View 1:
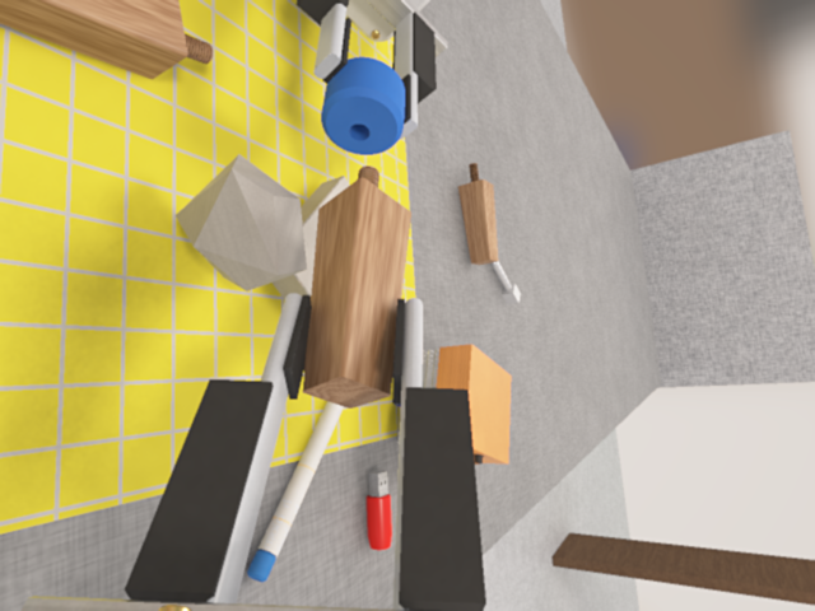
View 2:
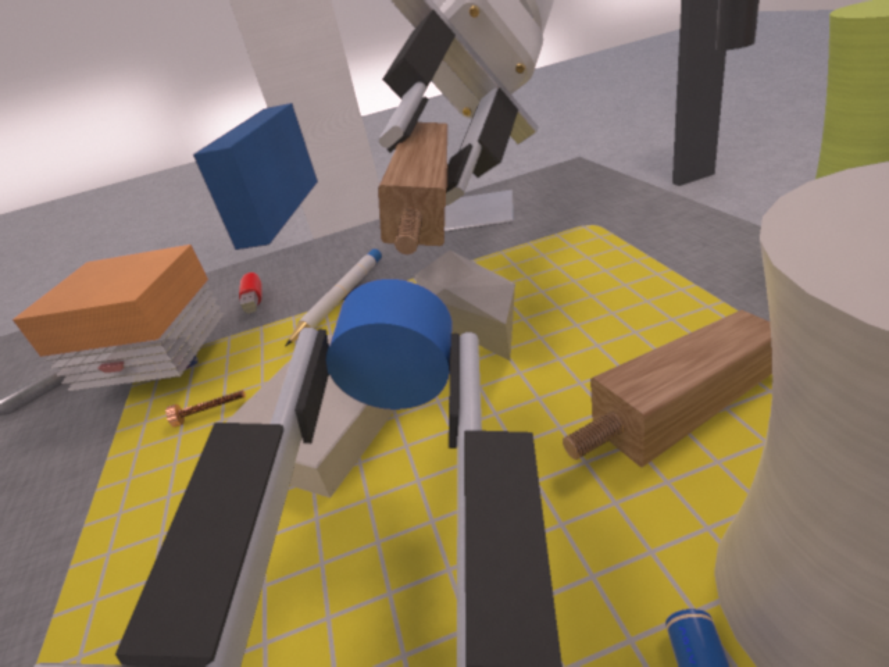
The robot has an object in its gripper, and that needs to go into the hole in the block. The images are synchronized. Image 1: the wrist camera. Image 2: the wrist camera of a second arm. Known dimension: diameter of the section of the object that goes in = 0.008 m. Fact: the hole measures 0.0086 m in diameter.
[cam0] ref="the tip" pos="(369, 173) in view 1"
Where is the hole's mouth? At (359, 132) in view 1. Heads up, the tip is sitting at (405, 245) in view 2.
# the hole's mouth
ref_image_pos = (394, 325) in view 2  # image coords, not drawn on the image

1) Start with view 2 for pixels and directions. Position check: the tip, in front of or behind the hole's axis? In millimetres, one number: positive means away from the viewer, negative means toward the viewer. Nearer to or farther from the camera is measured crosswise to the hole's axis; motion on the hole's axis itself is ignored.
-9.4
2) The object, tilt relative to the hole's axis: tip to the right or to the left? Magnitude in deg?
0 deg
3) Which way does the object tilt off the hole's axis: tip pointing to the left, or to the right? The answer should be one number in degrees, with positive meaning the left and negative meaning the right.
0
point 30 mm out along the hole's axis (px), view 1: (353, 186)
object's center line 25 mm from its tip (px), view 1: (363, 226)
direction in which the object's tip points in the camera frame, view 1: [0.03, -0.86, 0.51]
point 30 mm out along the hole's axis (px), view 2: (405, 268)
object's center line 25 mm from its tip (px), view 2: (413, 208)
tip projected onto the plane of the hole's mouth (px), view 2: (394, 301)
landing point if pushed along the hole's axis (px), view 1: (374, 118)
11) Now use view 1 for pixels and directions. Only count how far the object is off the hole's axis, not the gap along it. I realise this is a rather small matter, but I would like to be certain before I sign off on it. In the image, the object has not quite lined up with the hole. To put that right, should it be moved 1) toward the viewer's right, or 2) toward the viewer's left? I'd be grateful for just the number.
2
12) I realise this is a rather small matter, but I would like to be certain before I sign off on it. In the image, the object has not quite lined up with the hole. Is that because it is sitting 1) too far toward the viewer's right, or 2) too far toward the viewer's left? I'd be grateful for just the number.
1
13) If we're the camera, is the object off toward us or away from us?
toward us
